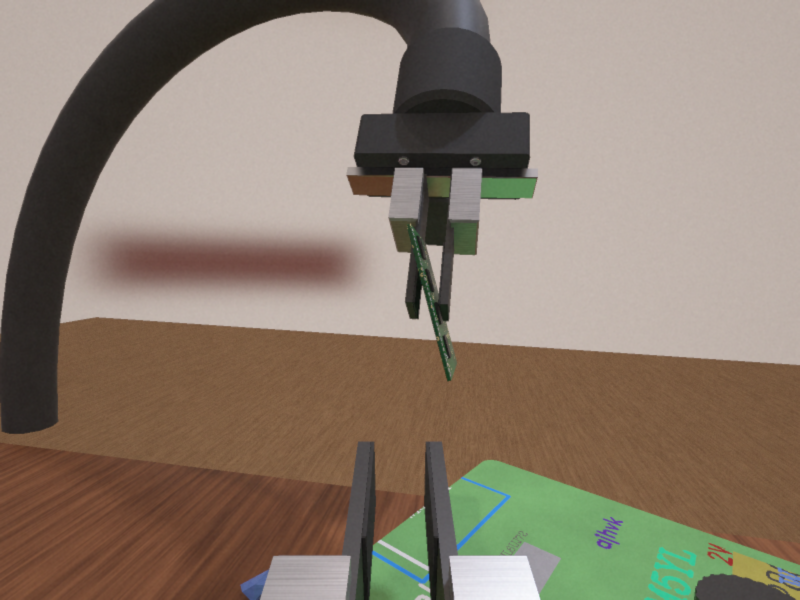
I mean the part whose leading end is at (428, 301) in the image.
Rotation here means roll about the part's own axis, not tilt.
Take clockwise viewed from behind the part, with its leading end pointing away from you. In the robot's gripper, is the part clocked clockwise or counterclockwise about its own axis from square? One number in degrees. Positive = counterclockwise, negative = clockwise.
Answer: -18
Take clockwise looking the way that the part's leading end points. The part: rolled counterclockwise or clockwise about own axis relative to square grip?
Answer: Clockwise
